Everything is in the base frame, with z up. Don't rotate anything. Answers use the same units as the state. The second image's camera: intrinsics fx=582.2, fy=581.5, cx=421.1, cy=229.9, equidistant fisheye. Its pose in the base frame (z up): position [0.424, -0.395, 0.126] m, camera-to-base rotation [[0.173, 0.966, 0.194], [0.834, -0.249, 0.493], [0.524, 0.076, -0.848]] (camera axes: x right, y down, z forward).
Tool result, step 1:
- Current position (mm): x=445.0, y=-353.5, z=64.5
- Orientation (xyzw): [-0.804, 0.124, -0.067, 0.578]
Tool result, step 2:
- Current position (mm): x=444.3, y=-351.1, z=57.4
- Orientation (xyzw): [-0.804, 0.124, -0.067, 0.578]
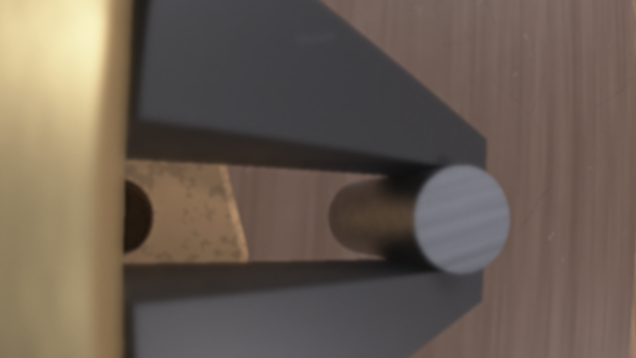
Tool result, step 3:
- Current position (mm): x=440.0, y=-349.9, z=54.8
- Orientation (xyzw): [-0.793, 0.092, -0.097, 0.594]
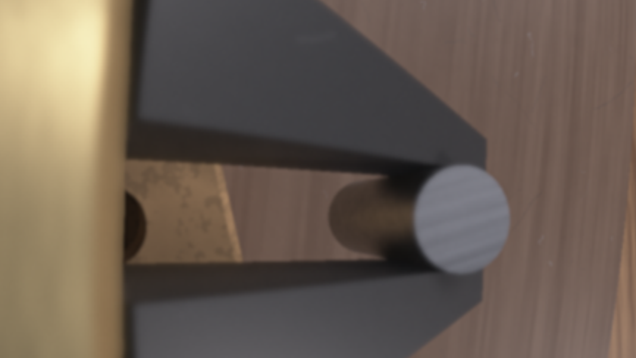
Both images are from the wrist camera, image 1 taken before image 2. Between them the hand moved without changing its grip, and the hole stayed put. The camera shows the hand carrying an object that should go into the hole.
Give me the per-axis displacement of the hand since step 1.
x=-5.0, y=3.6, z=-9.7
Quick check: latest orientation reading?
[-0.793, 0.092, -0.097, 0.594]
